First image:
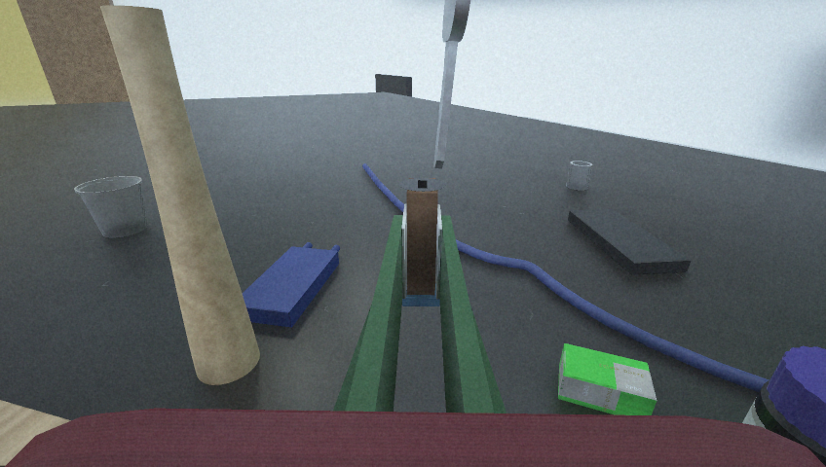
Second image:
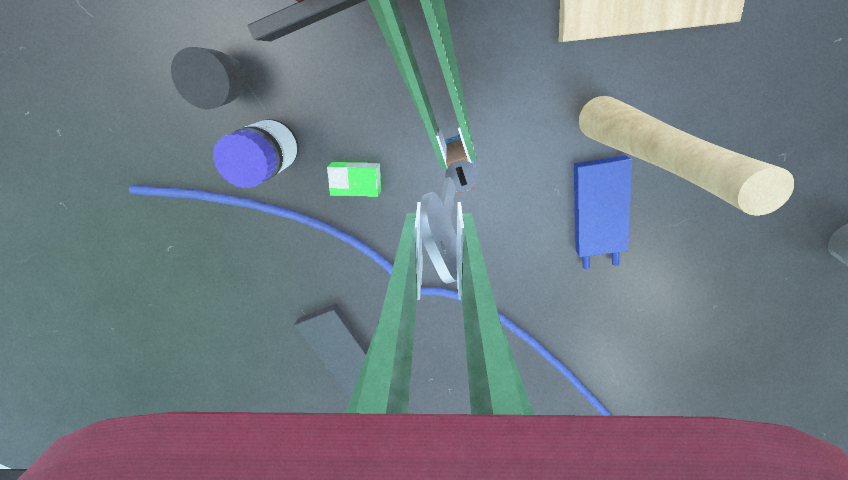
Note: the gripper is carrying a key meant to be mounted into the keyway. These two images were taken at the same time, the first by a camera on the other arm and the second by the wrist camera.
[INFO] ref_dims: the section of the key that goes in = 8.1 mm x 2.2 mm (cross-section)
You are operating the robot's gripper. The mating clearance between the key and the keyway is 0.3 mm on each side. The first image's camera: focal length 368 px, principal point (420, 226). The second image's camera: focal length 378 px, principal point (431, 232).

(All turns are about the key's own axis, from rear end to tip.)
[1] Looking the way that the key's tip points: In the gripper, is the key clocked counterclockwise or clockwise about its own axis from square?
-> Counterclockwise
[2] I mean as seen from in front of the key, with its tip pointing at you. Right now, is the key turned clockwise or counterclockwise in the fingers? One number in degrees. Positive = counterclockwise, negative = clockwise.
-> -23
